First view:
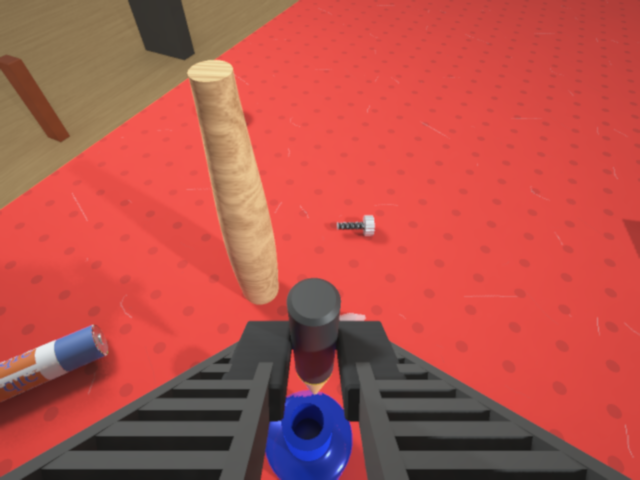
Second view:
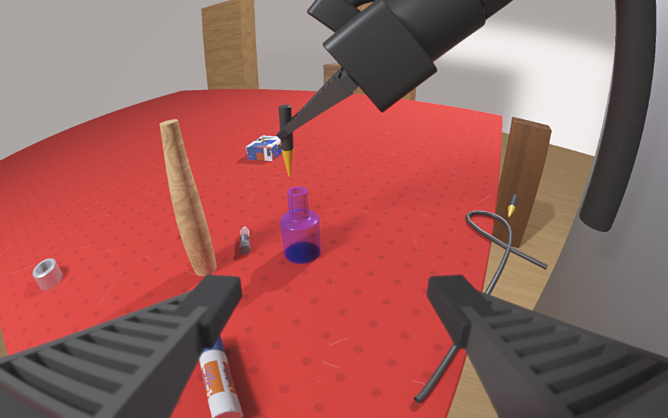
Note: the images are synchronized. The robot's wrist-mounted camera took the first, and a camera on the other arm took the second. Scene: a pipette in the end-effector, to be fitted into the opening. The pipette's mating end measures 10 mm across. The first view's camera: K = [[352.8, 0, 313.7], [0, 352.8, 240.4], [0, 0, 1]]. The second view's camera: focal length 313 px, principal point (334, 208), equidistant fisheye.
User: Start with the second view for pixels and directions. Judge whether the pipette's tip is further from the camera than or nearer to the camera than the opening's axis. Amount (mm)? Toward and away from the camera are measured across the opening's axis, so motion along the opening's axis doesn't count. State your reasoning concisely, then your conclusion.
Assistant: Lower end at (289, 175), opening at (297, 190)
Gap along the axis ≈ 12.9 mm
Pushed straight in, it lands at (290, 189)
Its miss has a component of 1.9 px further from the camera
Scale that way ≈ 0.52 px/mm
Offset = 1.9 / 0.52 = 3.7 mm
Final answer: Further, 3.7 mm
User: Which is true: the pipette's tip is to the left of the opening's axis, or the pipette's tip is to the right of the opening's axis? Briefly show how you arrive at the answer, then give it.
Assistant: Lower end at (289, 175), opening at (297, 190)
Gap along the axis ≈ 12.9 mm
Pushed straight in, it lands at (290, 189)
Its miss has a component of 6.4 px to the left
Scale that way ≈ 1.17 px/mm
Offset = 6.4 / 1.17 = 5.5 mm
Final answer: Left
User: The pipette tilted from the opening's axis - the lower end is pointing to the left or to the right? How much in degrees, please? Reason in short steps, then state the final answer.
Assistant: Lower end at (289, 175)
50 mm back along its center line: (285, 117)
If it were straight, that would be at (285, 117)
The difference has a component of 0.0 px to the right
At about 1.28 px/mm, that's 0.0 / 1.28 = 0.0 mm
Its top leans asin(0.0 / 50) = 0° that way
Final answer: 0°
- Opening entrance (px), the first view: (307, 420)
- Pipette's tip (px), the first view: (314, 390)
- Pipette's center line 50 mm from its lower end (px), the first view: (314, 321)
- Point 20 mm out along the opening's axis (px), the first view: (306, 405)
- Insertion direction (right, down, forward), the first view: [0.00, 0.62, 0.79]
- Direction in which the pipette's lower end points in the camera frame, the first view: [0.00, 0.62, 0.79]
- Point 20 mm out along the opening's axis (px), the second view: (295, 169)
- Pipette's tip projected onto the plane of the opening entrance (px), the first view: (314, 401)
